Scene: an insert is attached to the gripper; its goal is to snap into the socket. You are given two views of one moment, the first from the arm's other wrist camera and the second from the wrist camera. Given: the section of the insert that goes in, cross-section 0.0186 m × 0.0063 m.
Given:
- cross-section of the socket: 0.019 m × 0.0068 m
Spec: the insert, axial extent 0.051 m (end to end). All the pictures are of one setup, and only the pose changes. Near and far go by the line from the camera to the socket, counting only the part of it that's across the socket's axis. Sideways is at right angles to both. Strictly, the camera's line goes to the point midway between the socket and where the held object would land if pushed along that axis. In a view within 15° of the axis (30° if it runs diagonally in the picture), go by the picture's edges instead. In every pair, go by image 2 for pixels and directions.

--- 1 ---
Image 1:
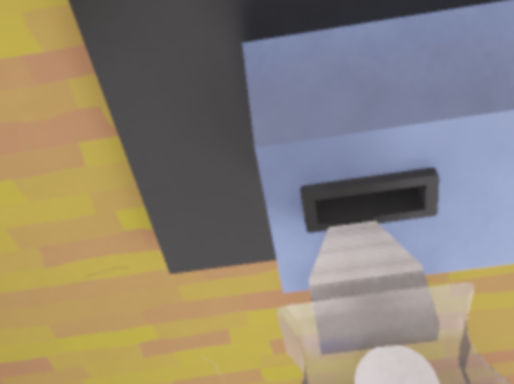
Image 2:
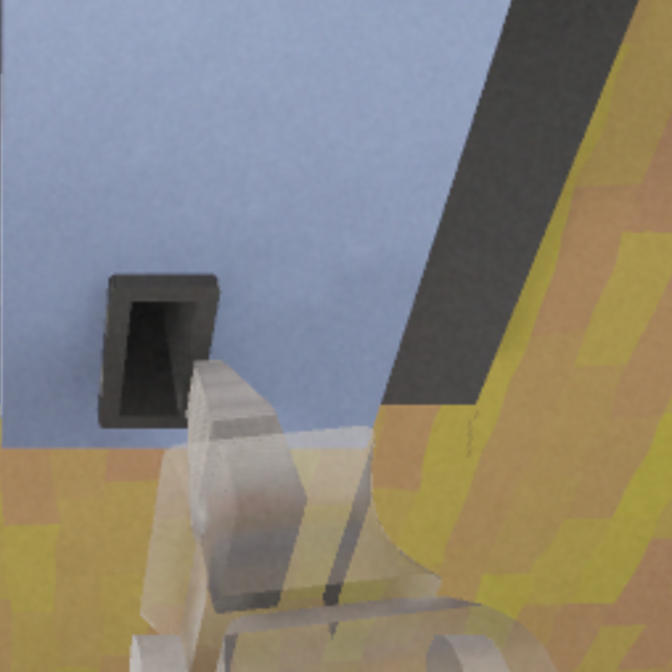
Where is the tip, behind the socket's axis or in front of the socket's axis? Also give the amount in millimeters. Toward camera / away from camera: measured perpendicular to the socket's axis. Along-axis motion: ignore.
4.5 mm behind
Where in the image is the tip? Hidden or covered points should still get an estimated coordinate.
(203, 385)

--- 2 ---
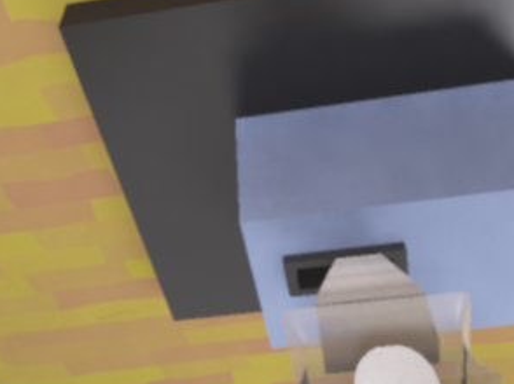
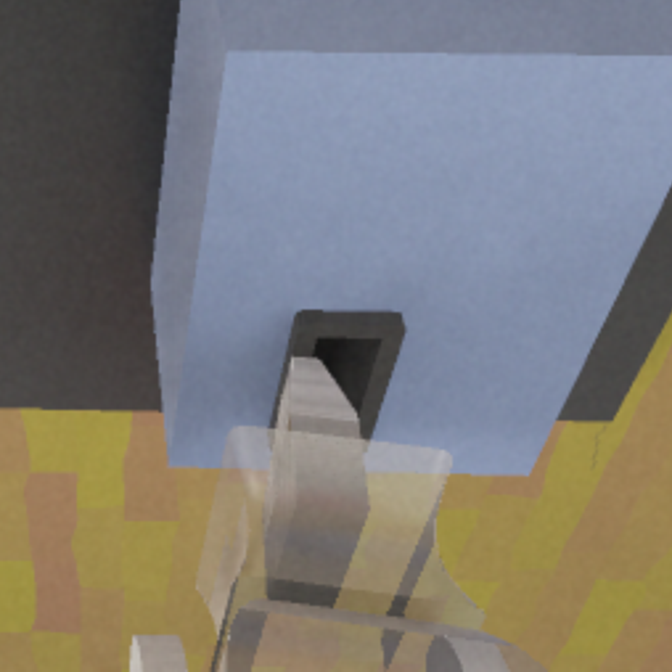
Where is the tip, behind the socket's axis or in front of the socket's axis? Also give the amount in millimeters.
3.6 mm in front
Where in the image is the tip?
(299, 382)

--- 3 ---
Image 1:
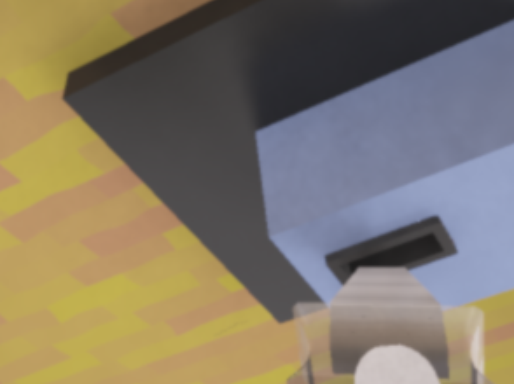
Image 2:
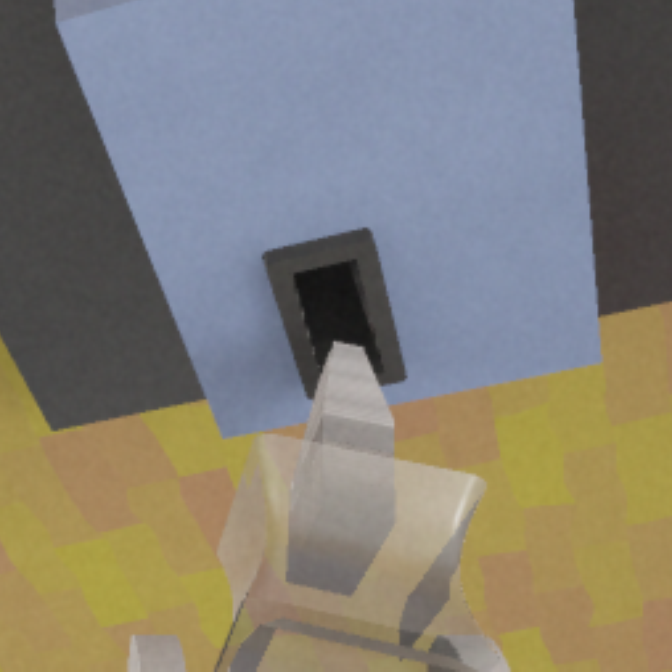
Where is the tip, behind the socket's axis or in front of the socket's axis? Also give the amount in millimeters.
2.3 mm behind
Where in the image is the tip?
(340, 364)

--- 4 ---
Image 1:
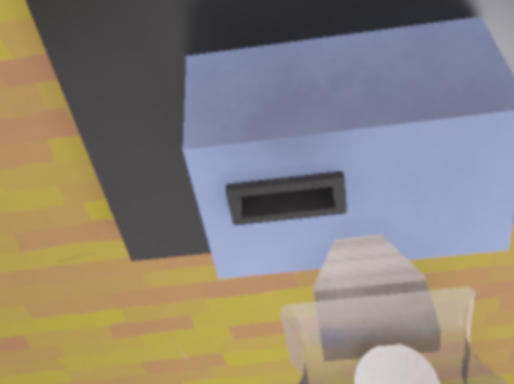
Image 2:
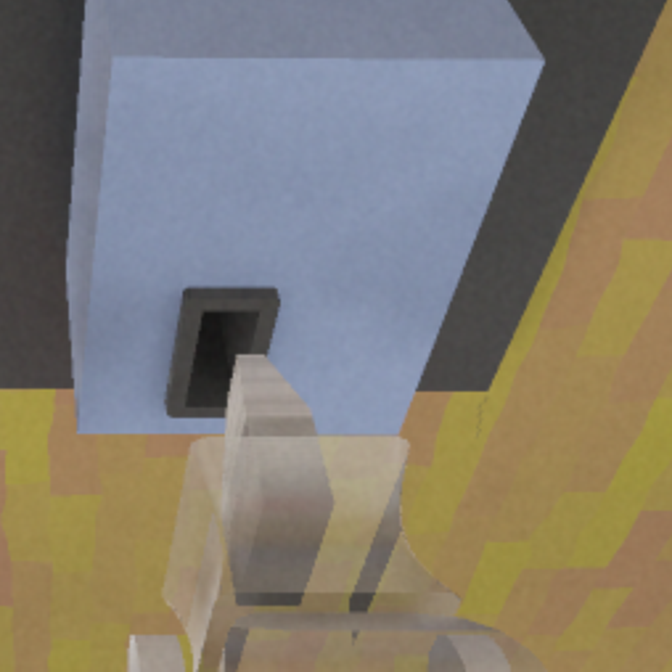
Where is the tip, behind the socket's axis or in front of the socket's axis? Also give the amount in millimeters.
11.9 mm in front
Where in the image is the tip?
(245, 378)

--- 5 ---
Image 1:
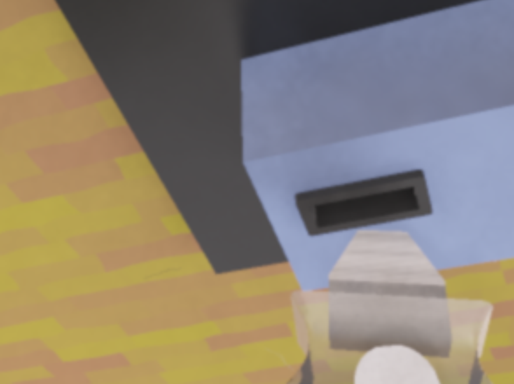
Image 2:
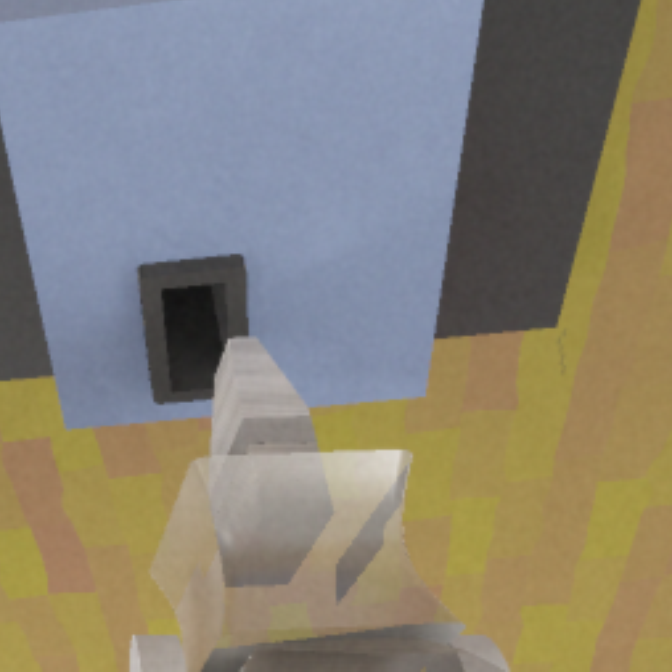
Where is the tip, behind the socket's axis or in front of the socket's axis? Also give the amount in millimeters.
1.7 mm in front
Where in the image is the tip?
(235, 357)
